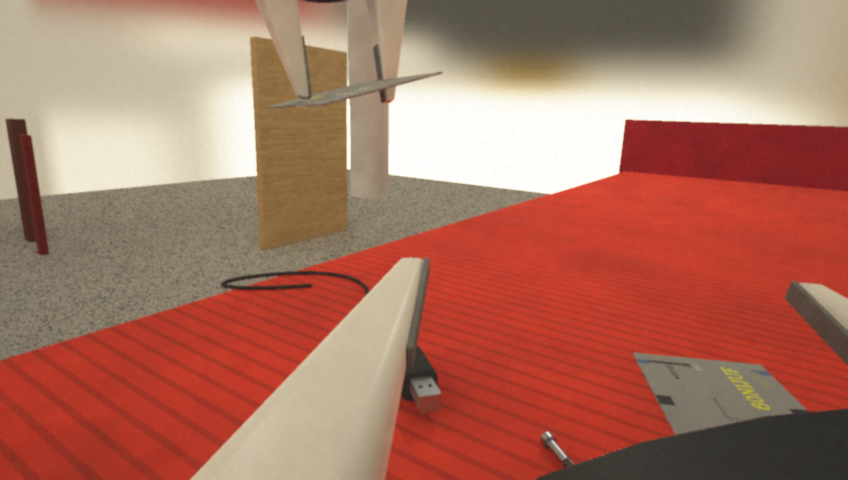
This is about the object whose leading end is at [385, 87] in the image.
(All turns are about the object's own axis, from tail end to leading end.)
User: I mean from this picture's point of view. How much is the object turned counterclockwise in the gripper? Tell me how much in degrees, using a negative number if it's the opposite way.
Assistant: 16.0

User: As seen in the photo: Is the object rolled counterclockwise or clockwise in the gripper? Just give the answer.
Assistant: Counterclockwise
